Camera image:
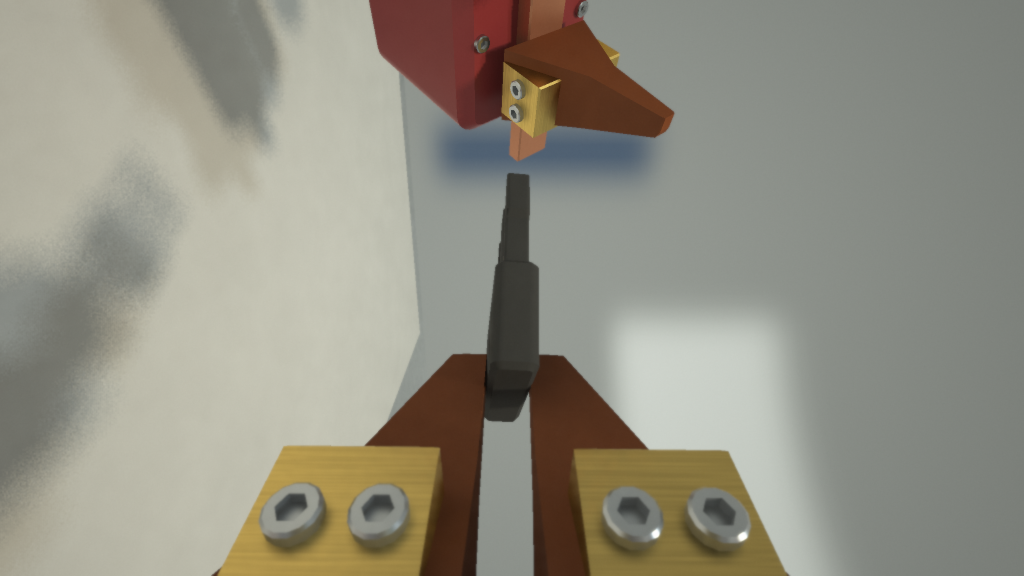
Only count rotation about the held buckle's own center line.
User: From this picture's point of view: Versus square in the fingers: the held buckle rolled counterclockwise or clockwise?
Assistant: Clockwise
